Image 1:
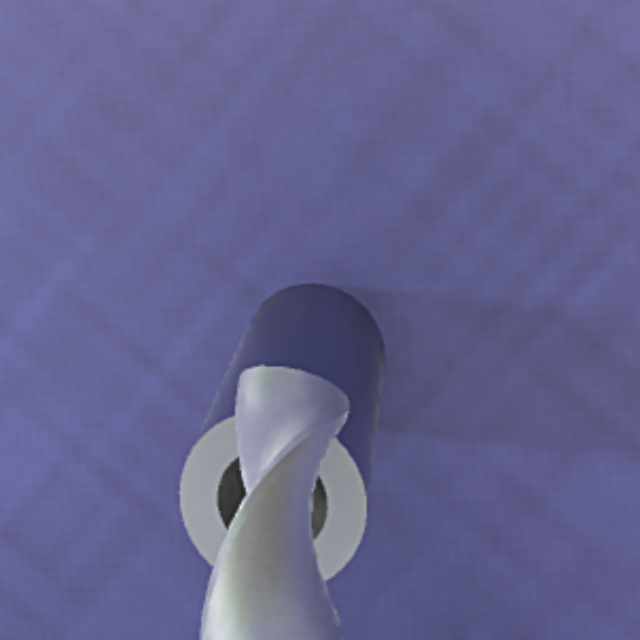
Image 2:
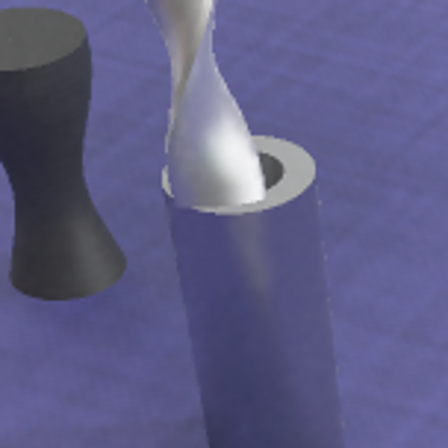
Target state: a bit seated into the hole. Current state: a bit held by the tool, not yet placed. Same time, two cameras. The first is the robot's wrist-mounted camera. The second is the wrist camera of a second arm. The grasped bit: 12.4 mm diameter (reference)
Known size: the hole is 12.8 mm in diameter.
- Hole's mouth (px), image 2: (238, 173)
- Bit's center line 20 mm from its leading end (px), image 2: (188, 43)
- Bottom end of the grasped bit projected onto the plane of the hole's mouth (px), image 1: (298, 375)
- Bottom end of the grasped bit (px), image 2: (220, 201)
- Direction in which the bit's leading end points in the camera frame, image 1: [0.11, -0.35, 0.93]
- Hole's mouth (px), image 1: (272, 501)
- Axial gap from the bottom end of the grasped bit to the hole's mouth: 0.44 cm
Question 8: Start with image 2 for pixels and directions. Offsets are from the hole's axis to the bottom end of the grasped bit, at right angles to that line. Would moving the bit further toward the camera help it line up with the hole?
No
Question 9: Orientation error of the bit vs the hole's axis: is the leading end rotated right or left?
Right
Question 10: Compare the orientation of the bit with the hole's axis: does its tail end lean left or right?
Left
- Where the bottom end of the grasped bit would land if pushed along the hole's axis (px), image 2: (225, 231)
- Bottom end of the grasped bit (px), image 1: (294, 390)
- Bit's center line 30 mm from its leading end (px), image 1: (274, 608)
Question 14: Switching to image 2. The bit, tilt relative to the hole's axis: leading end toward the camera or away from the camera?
Toward
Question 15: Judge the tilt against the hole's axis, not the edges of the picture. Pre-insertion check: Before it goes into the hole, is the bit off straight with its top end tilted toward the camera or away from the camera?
Its top end is tilted 16.3° away from the camera.
